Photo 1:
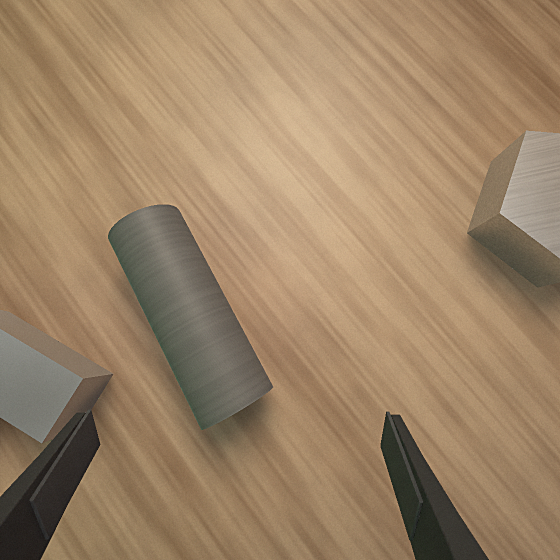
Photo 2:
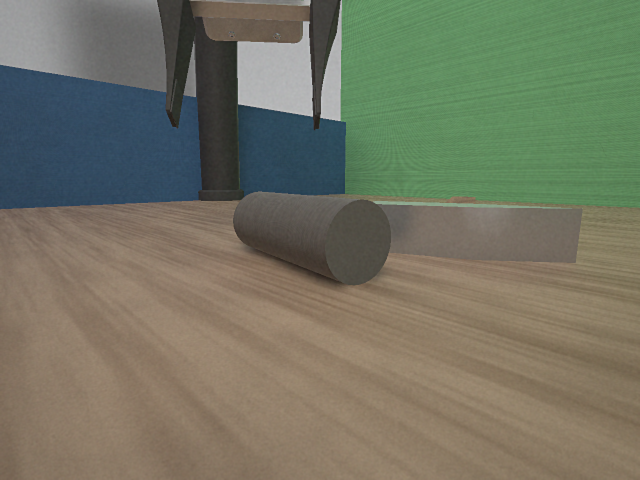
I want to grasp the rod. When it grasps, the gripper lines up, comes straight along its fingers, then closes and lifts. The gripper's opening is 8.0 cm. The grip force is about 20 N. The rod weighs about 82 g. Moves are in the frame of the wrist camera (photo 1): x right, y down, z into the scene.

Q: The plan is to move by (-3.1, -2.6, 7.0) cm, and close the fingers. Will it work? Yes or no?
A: Yes

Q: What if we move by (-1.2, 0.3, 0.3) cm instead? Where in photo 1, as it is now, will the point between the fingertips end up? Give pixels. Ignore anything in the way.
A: (199, 435)

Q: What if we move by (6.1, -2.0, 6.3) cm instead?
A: (389, 326)

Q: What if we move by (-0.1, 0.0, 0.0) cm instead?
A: (236, 428)

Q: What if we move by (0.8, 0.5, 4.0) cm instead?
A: (270, 399)

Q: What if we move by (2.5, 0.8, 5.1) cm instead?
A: (313, 397)

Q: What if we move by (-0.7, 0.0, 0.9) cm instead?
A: (220, 415)

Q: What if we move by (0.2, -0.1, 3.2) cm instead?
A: (256, 389)

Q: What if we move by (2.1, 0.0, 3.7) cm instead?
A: (305, 388)
